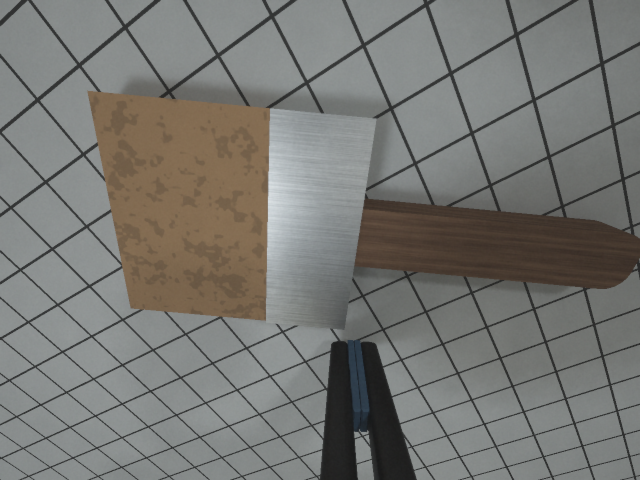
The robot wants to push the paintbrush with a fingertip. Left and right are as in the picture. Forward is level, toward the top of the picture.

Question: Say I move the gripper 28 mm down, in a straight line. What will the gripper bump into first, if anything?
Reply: The table

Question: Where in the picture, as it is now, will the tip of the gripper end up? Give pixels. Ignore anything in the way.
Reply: [348, 304]

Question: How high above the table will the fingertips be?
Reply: -21 mm

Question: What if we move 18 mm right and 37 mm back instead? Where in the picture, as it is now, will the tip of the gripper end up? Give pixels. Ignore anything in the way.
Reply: [391, 419]
